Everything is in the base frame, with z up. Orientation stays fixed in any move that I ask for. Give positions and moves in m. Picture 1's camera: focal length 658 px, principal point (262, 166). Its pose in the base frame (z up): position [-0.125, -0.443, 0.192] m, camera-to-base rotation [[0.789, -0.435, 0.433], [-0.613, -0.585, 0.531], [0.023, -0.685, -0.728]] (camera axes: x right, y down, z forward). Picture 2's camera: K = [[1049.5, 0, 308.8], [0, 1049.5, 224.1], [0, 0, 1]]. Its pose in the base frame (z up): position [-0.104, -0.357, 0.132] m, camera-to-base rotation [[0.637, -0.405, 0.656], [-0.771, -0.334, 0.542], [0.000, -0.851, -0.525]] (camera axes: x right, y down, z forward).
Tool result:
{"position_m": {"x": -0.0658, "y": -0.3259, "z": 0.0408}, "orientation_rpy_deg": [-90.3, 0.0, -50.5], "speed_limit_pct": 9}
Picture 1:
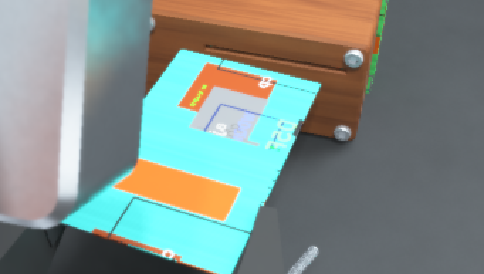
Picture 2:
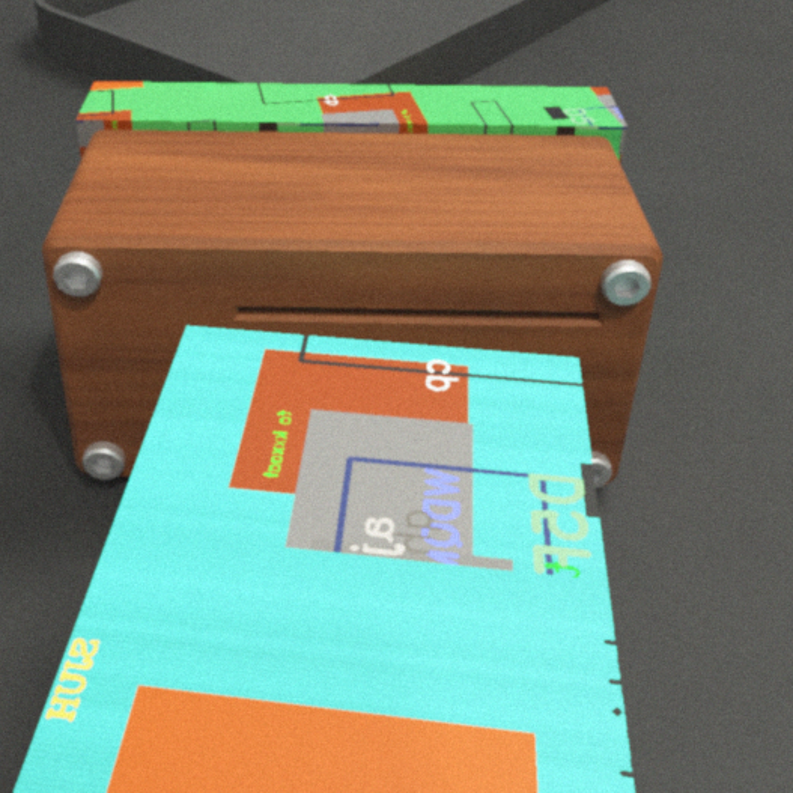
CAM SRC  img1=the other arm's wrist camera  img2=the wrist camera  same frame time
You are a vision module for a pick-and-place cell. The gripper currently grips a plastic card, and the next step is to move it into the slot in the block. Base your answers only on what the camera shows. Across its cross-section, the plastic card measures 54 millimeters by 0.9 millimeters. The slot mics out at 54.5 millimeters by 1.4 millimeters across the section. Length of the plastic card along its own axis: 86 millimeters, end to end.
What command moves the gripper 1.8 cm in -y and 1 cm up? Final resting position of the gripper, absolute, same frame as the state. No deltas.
{"x": -0.0658, "y": -0.3439, "z": 0.0508}
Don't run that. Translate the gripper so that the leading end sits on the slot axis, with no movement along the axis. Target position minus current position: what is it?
{"x": 0.0039, "y": -0.0050, "z": -0.0046}
